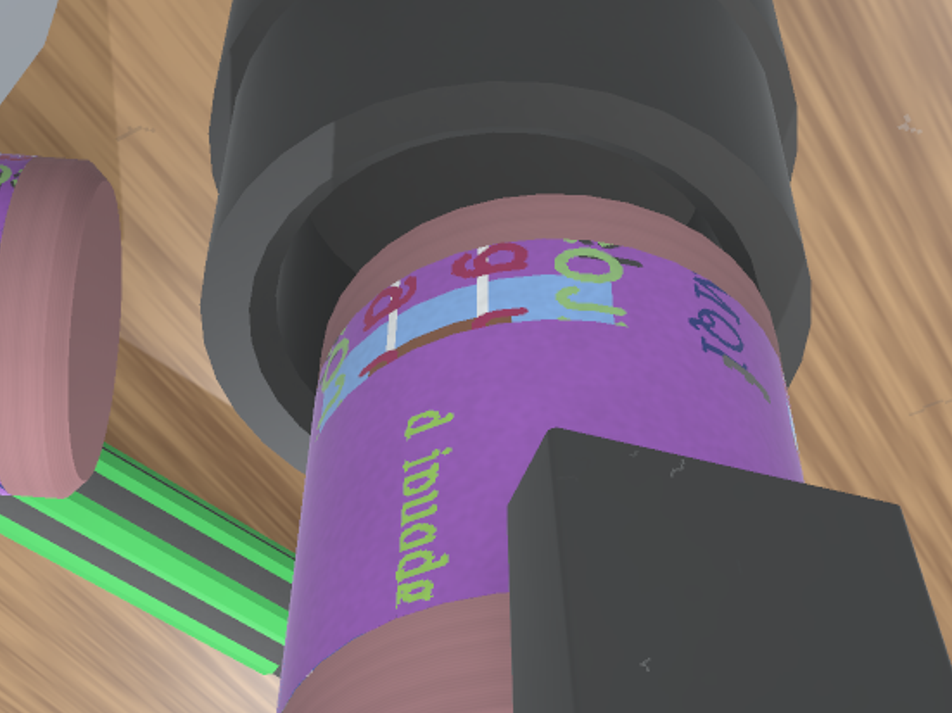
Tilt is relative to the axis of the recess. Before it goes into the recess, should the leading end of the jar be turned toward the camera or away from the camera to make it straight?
toward
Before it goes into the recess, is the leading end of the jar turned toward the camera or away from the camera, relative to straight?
away
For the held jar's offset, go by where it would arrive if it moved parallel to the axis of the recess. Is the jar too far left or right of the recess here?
right
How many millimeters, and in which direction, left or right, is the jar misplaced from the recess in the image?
4 mm, right
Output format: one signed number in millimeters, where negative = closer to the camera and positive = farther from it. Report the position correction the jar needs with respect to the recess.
-1
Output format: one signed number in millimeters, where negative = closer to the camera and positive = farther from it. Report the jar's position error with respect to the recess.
1
